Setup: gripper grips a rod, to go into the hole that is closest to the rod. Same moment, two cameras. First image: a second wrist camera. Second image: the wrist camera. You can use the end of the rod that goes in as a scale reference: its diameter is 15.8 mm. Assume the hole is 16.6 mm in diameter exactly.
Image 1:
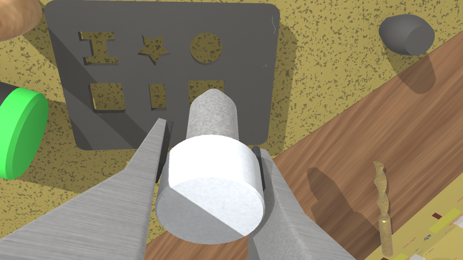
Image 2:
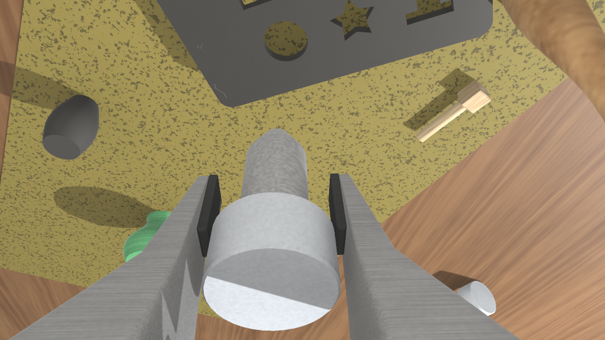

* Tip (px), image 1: [213, 97]
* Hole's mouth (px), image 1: [206, 49]
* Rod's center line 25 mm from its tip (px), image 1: [212, 141]
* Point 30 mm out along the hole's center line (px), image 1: [209, 68]
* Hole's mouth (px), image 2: [285, 42]
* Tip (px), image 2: [277, 139]
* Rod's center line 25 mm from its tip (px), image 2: [274, 198]
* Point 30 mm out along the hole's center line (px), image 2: [283, 91]
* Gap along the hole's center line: 54.8 mm
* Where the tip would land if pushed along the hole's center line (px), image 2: [282, 36]
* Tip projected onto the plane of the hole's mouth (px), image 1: [206, 53]
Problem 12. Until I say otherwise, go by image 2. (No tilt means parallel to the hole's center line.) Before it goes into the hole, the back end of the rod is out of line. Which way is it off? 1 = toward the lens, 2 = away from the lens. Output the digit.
1
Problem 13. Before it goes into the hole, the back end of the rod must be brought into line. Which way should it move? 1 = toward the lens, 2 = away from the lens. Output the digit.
2
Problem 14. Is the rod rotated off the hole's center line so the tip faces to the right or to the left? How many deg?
1 degree left
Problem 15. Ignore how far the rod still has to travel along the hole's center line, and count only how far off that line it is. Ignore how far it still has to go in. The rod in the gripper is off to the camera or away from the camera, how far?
To the camera, 2.0 mm.
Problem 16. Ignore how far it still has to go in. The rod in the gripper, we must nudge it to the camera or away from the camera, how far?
Away from the camera, 2.0 mm.
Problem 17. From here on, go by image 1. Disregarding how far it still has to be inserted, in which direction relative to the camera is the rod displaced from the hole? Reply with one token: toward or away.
away
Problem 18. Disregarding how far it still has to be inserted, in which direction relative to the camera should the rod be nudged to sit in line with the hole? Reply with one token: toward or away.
toward
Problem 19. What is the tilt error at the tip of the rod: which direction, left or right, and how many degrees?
Right, 6°
